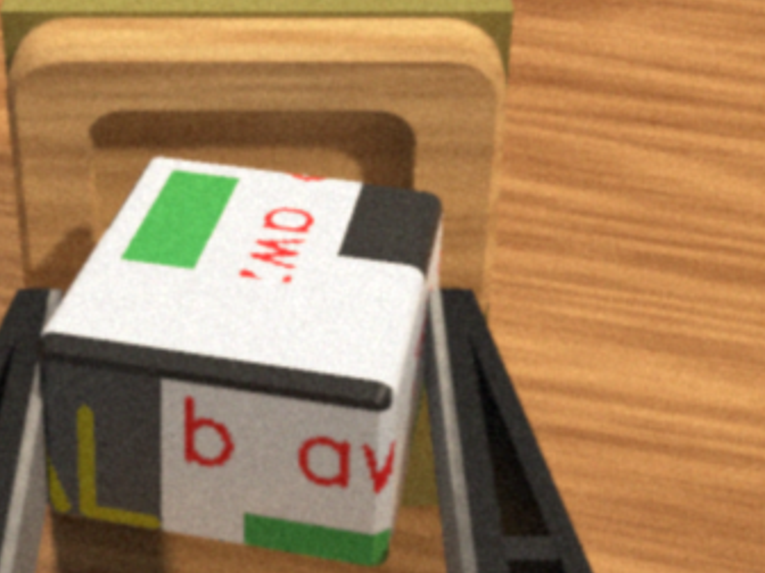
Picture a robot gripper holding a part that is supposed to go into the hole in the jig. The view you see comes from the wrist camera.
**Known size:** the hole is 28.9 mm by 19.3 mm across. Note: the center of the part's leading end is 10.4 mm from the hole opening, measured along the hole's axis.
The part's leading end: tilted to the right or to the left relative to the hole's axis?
right

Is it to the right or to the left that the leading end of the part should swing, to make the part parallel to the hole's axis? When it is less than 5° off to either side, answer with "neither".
left
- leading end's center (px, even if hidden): (292, 249)
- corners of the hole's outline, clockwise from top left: (83, 110), (417, 110), (409, 281), (95, 281)

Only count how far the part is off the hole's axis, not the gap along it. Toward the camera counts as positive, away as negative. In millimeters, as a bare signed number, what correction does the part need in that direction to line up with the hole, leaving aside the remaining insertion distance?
-3.2

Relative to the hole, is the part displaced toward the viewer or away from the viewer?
Toward the viewer

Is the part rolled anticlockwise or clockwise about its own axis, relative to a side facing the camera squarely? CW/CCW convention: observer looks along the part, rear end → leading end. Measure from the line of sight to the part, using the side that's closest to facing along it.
anticlockwise
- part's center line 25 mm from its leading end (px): (214, 443)
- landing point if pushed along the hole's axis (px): (291, 170)
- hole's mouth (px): (251, 198)

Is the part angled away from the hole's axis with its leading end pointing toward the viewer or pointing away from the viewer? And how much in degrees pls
away, 9°
